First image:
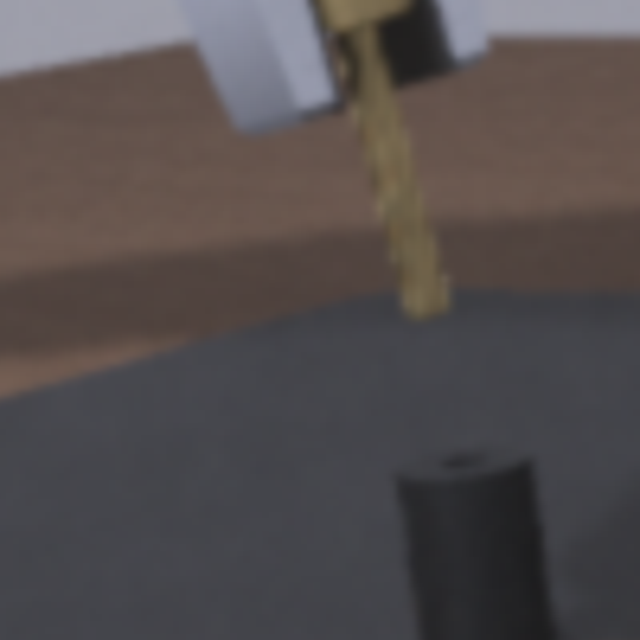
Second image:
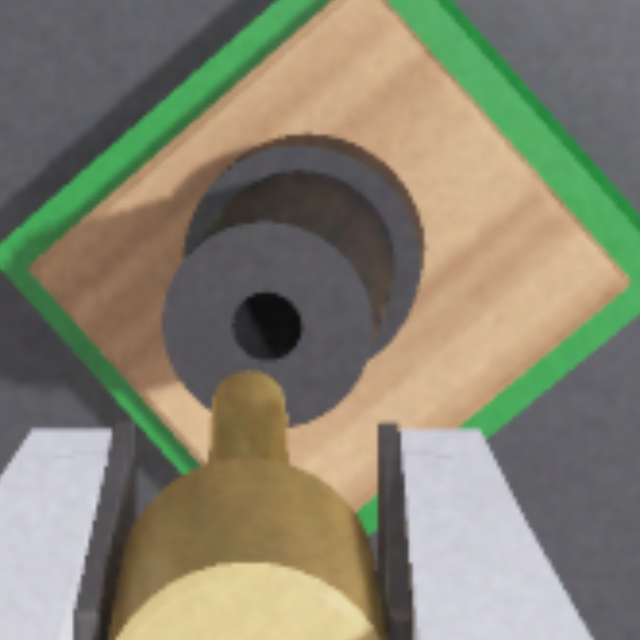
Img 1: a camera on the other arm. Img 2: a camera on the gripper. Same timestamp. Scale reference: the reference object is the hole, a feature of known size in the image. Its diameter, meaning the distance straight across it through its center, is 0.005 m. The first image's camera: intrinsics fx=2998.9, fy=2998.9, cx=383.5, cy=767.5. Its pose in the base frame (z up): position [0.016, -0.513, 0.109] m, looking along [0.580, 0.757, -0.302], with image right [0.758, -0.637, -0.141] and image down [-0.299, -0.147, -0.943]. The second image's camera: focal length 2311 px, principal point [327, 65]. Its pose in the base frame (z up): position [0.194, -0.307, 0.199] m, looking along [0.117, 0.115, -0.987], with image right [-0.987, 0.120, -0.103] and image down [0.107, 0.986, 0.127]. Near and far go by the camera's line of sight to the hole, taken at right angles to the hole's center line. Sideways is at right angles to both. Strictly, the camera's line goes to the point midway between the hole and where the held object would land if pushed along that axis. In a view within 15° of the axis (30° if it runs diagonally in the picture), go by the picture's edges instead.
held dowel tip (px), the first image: [429, 313]
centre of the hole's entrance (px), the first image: [463, 462]
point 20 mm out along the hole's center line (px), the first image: [438, 277]
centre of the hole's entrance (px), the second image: [267, 326]
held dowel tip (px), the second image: [248, 405]
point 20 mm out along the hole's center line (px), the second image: [225, 403]
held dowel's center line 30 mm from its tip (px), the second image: [248, 570]
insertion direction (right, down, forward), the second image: [0.10, -0.13, 0.99]
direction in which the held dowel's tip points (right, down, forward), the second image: [-0.03, -0.13, 0.99]
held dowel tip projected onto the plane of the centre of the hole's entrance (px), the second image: [280, 342]
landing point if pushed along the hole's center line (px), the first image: [450, 463]

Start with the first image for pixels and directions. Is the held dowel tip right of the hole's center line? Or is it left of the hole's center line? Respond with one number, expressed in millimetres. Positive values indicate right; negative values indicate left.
-1

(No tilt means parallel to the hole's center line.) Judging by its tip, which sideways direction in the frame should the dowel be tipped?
Left

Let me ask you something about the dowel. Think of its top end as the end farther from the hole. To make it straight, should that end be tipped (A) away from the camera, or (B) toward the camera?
A

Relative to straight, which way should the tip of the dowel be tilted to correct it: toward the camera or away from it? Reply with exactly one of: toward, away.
toward
